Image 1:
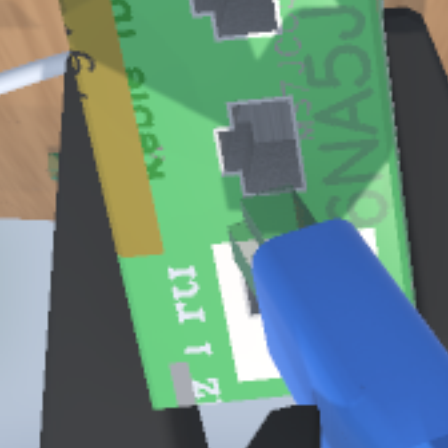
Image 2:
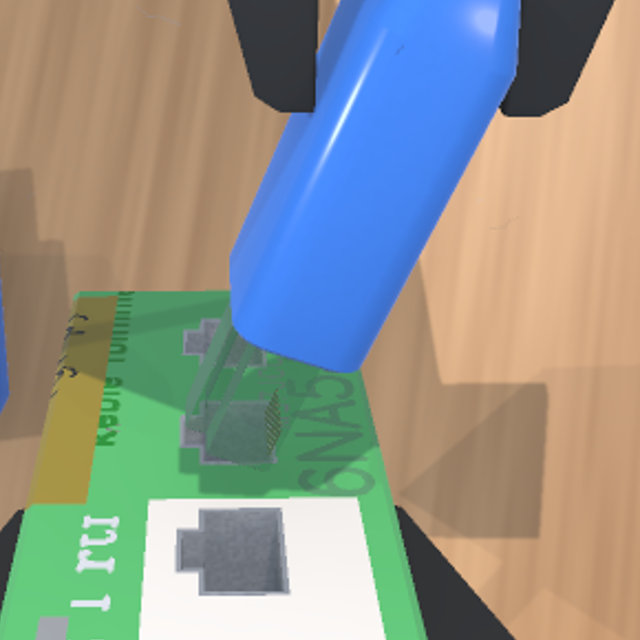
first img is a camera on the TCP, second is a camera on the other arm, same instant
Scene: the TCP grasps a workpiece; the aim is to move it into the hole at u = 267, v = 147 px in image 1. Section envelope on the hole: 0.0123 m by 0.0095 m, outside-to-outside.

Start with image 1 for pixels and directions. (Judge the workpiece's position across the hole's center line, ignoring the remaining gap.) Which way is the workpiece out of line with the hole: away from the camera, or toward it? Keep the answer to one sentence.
It is out of line away from the camera.
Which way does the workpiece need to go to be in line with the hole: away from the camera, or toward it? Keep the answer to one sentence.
It needs to go toward the camera.
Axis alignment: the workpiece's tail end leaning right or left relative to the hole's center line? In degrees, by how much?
21° right
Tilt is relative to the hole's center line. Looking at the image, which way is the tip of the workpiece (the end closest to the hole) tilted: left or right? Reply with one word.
left
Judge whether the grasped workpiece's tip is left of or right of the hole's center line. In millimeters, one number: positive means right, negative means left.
+1.9
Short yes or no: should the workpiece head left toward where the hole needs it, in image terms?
Yes
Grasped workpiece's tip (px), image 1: [271, 229]
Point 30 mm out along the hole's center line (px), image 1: [249, 268]
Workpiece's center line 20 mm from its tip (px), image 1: [325, 313]
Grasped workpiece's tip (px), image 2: [235, 429]
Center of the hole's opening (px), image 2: [236, 430]
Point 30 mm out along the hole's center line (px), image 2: [238, 176]
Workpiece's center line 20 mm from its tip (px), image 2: [311, 270]
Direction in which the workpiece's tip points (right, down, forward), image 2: [-0.35, 0.80, 0.49]
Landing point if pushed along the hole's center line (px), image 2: [234, 474]
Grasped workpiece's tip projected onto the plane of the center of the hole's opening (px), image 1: [274, 208]
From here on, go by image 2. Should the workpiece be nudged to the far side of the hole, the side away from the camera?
Yes
